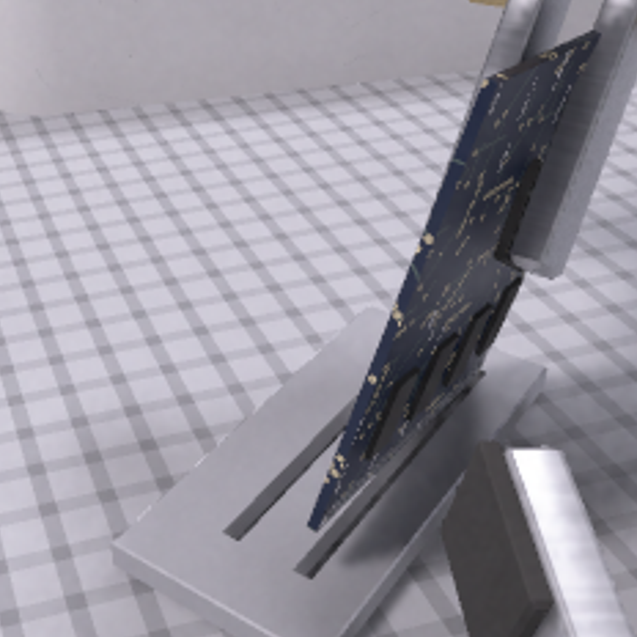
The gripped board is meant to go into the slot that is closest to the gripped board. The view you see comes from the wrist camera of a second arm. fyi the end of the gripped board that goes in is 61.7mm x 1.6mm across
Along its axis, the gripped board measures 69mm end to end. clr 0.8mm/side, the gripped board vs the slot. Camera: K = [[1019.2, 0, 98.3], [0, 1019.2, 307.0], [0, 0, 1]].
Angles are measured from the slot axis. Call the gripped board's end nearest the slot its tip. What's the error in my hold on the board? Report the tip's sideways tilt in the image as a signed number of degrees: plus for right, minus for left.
-13°
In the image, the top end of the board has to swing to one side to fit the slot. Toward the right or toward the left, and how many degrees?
Toward the left, 13°
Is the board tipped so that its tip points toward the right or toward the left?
Its tip points toward the left.
